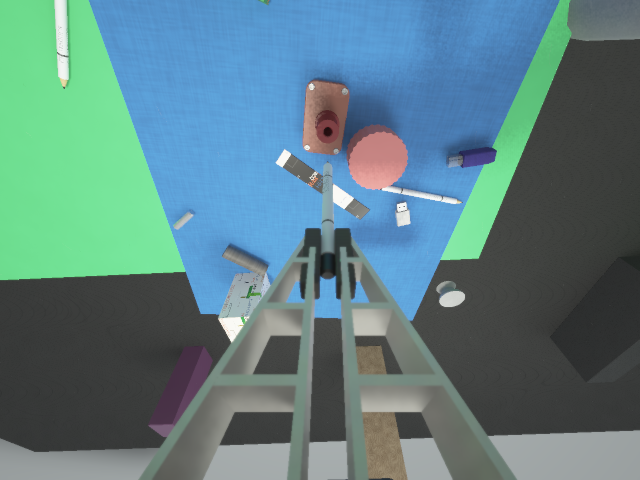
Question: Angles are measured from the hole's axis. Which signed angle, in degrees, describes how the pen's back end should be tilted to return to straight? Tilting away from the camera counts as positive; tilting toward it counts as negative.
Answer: -4°
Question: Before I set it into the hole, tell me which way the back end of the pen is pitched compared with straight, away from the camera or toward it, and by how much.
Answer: Away from the camera by 4°
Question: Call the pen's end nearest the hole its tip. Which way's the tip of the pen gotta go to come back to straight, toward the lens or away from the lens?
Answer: Away
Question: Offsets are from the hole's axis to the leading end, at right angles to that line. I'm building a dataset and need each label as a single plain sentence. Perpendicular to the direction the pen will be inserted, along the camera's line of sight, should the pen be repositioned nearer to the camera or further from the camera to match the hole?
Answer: It should be repositioned nearer to the camera.
